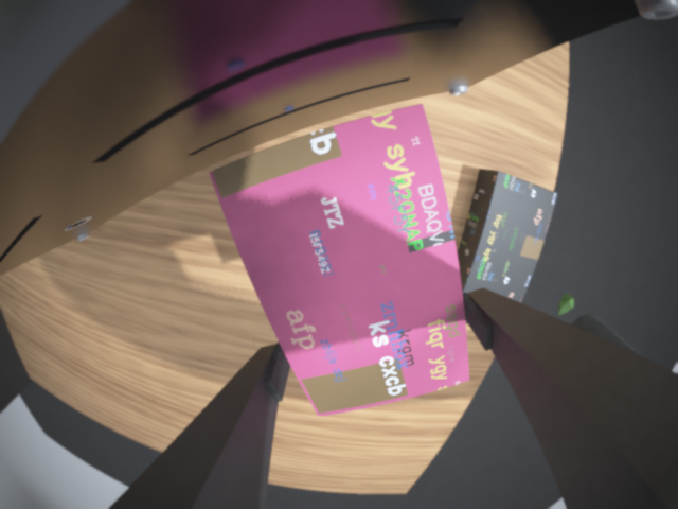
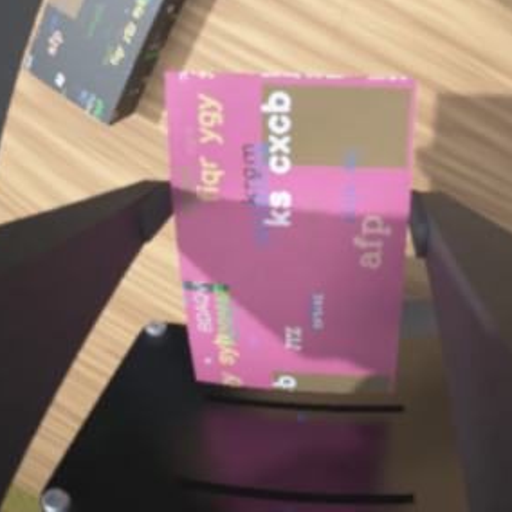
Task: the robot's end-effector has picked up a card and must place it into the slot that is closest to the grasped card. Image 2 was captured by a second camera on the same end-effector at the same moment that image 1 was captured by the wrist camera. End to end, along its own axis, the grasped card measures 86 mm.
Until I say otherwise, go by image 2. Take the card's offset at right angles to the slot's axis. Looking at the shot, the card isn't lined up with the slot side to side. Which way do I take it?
Right
